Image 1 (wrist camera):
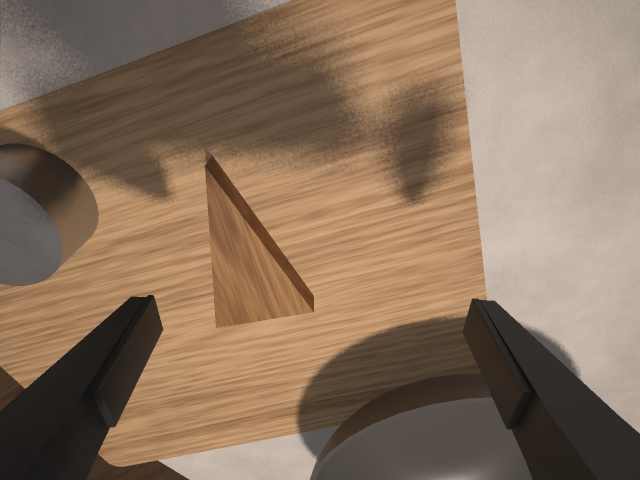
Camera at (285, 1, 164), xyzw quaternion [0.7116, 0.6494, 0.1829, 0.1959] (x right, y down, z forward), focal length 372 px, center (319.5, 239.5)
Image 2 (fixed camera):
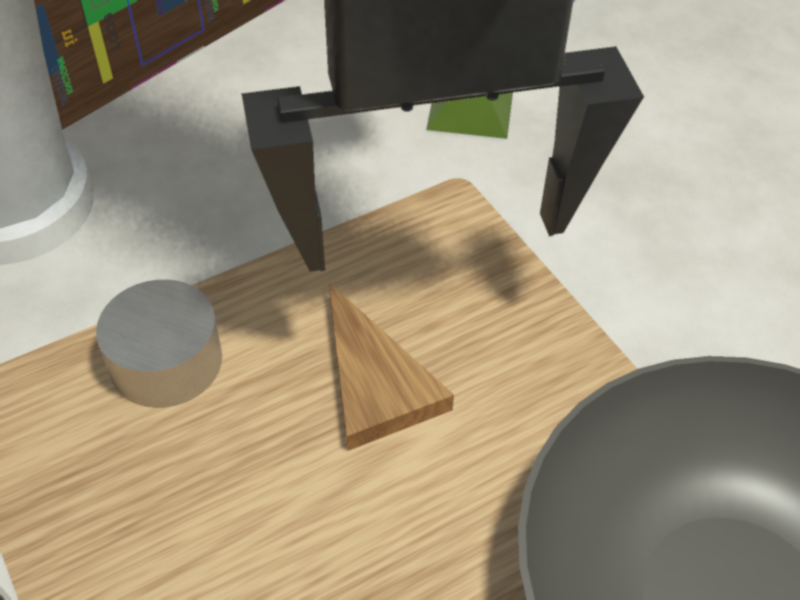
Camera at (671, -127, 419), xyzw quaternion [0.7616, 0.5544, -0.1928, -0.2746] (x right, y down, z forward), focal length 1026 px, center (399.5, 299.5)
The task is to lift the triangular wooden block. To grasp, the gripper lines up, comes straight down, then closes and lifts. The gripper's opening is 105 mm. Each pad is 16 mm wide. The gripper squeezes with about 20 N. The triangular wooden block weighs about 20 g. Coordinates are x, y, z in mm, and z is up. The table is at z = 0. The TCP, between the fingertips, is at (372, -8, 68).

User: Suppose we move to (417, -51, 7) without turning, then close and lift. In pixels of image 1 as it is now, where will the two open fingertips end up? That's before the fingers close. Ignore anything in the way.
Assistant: (150, 303) and (341, 305)

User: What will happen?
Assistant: It's held firmly, and lifts cleanly.

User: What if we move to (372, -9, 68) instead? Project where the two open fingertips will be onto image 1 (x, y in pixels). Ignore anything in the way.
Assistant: (156, 312) and (463, 315)

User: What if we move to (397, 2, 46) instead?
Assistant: (220, 318) and (465, 321)

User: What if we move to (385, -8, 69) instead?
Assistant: (169, 340) and (463, 342)

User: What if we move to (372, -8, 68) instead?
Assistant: (159, 312) and (466, 315)

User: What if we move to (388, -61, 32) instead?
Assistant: (85, 292) and (317, 294)

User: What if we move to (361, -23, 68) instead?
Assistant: (104, 290) and (424, 293)

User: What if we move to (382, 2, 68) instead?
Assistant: (197, 330) and (493, 332)
